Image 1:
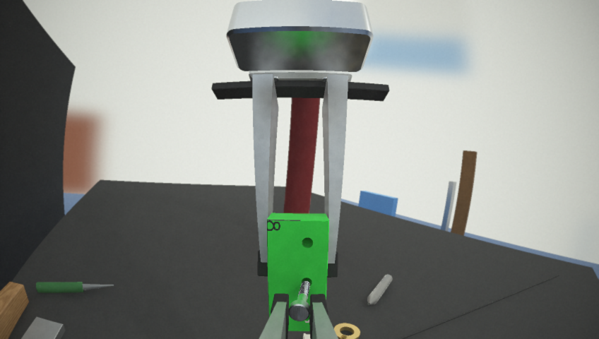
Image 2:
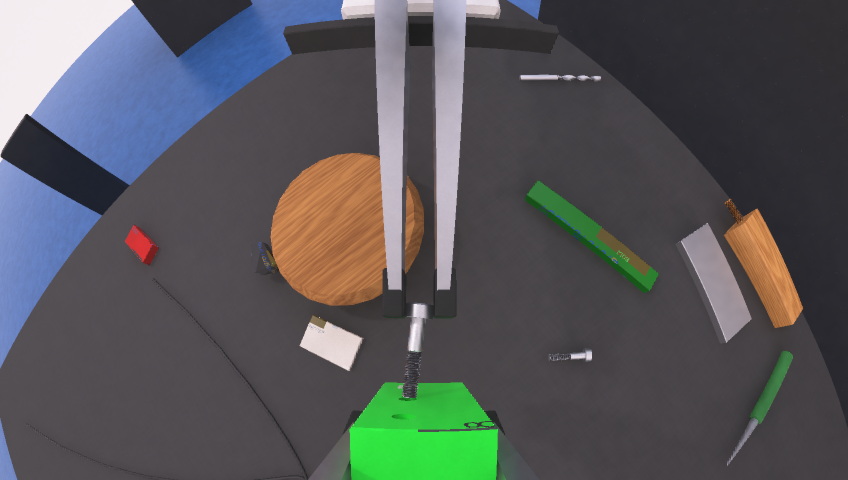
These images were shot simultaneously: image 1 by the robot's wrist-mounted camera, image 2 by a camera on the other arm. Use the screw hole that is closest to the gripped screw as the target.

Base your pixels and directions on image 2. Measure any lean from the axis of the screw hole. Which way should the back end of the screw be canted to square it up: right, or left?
It should be canted left.
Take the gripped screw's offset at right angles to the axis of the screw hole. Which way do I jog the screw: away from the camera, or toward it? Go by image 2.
toward
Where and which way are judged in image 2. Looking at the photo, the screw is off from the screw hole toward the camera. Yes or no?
No
